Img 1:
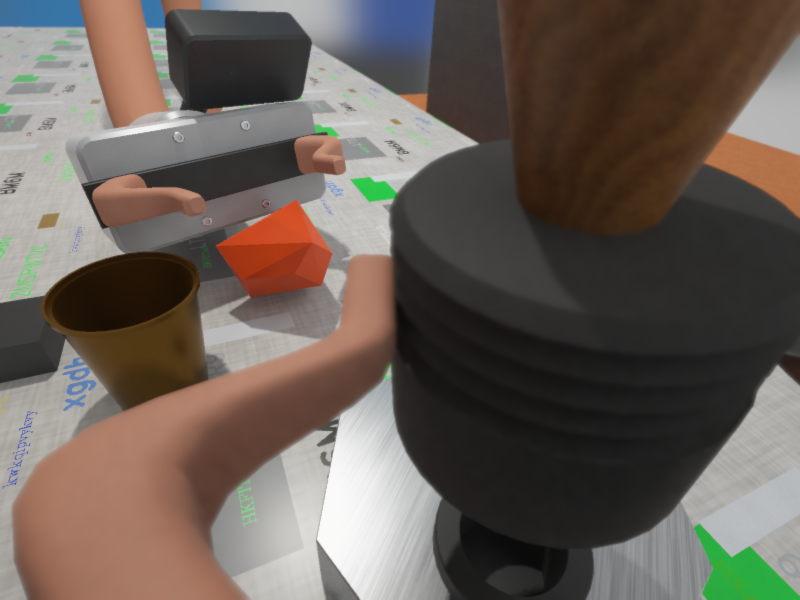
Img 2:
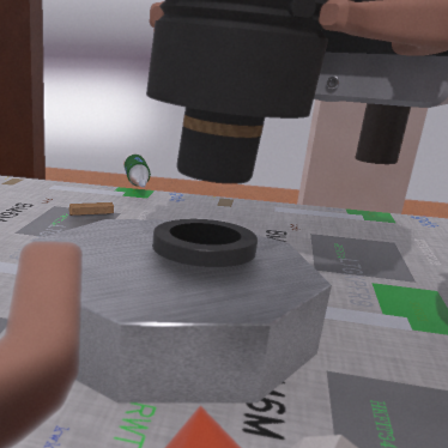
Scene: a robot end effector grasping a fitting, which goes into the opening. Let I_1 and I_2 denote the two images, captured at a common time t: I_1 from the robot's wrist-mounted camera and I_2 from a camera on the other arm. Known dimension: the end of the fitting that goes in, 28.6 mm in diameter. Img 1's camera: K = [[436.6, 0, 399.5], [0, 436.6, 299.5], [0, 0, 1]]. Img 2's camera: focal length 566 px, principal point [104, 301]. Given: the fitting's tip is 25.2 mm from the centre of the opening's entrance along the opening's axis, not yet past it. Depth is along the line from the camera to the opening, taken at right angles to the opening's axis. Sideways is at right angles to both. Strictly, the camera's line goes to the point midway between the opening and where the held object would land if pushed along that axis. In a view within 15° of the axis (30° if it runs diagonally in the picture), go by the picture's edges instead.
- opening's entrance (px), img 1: [512, 535]
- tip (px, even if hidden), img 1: [515, 465]
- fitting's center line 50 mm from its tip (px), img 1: [558, 307]
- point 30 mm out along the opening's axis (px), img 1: [540, 473]
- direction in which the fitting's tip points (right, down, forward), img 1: [0.02, 0.78, 0.63]
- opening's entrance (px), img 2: [205, 233]
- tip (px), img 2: [213, 174]
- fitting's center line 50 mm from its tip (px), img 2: [240, 28]
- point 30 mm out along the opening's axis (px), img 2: [212, 158]
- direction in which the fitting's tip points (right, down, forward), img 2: [-0.10, 0.89, 0.44]
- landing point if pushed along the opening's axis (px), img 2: [206, 238]
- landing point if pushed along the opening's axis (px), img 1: [496, 516]

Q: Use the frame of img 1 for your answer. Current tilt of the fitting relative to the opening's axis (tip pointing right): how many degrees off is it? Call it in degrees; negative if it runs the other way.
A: 3

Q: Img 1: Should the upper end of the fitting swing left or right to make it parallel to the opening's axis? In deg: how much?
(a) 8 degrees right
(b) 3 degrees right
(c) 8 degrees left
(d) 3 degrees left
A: b

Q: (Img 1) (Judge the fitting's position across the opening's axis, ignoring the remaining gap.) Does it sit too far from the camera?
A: Yes.

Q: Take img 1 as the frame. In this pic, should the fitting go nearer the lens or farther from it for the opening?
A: Nearer

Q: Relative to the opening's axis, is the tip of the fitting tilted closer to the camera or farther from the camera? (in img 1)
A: farther

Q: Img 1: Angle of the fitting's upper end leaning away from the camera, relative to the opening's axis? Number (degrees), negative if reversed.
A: -3
